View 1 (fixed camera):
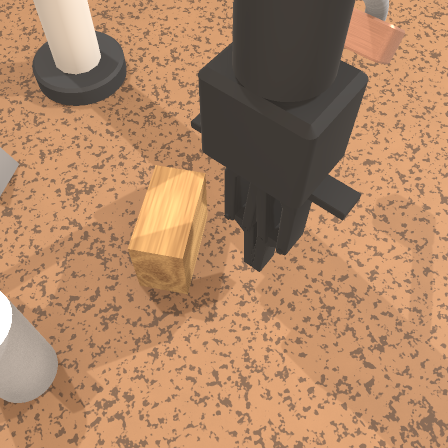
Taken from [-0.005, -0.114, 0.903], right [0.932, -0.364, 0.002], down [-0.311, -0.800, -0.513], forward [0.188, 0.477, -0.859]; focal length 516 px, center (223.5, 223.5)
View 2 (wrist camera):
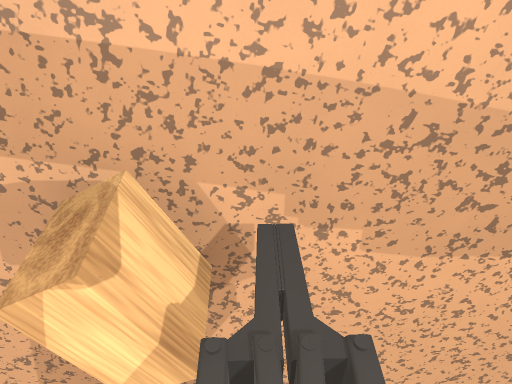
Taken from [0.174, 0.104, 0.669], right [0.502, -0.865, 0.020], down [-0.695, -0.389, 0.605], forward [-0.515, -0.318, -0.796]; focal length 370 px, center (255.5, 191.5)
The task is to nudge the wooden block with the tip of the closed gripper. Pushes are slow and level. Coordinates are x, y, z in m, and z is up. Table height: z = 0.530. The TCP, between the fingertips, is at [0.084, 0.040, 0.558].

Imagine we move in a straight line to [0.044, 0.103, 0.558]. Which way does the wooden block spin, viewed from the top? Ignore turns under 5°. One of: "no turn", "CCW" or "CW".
CCW

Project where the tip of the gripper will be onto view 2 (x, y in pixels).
[97, 248]

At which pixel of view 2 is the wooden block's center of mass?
[127, 284]

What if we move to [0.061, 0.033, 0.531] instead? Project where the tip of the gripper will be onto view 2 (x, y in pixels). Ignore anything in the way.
[260, 237]

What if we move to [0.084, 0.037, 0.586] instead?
[286, 298]

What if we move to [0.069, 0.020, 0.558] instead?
[294, 277]
